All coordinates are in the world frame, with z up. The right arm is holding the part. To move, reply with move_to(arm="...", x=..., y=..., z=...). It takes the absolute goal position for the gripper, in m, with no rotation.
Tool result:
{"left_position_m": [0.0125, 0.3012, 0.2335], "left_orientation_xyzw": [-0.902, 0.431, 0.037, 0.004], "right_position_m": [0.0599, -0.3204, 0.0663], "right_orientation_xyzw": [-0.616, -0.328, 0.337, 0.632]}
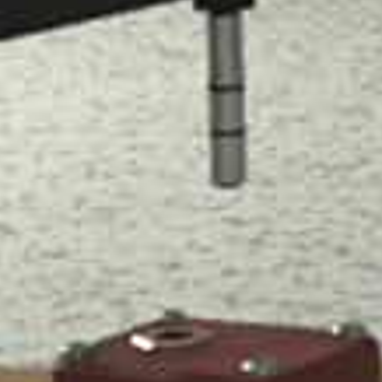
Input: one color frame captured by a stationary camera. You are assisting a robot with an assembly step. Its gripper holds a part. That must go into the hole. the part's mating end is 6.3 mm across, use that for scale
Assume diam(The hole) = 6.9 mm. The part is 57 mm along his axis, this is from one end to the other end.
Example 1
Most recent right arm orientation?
[-0.616, -0.328, 0.337, 0.632]

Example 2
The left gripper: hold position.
move_to(arm="left", x=0.0125, y=0.3012, z=0.2335)
